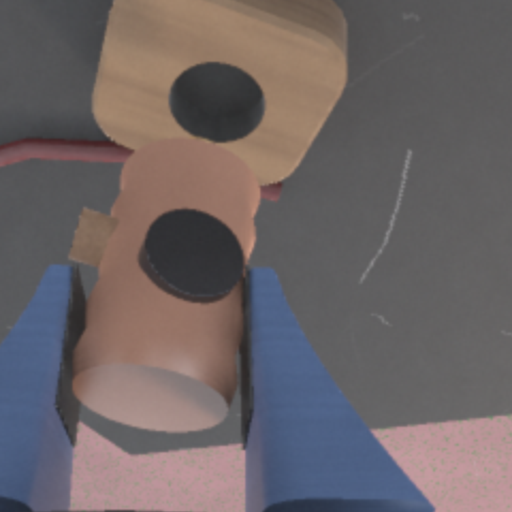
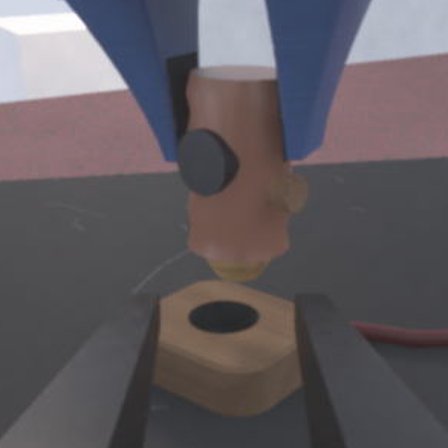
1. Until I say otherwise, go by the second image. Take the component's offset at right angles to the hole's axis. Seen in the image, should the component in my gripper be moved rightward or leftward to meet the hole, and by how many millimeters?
Leftward, 4.2 mm

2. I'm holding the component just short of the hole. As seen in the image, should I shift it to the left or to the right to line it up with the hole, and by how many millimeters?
To the left, 4.2 mm

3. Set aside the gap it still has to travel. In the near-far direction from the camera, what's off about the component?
It's too far from the camera.

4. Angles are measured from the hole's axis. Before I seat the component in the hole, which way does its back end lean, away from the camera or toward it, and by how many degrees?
Away from the camera, by 2 degrees.
